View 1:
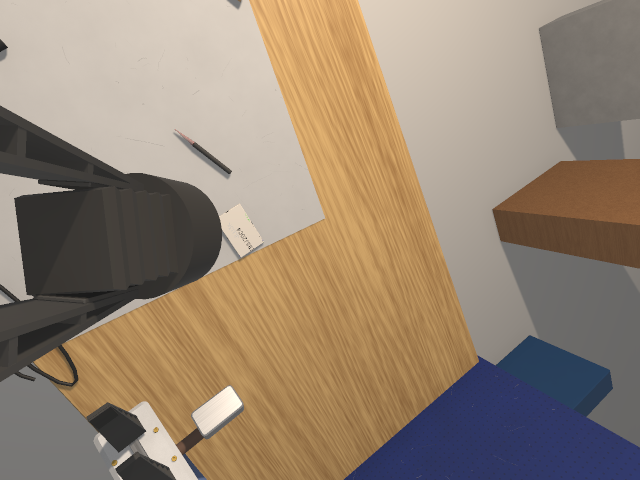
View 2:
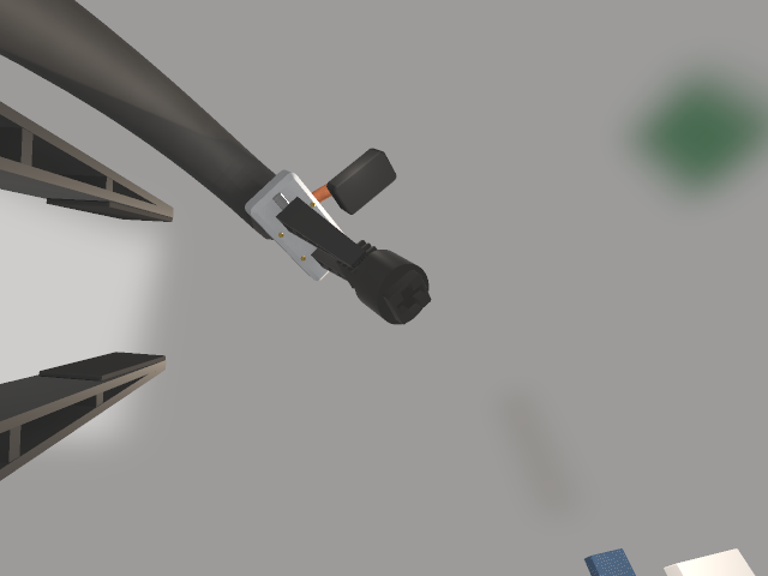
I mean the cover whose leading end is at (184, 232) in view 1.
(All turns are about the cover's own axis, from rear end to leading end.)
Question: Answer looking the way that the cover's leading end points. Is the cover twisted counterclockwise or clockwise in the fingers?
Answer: Counterclockwise
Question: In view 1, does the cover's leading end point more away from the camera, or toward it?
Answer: Away
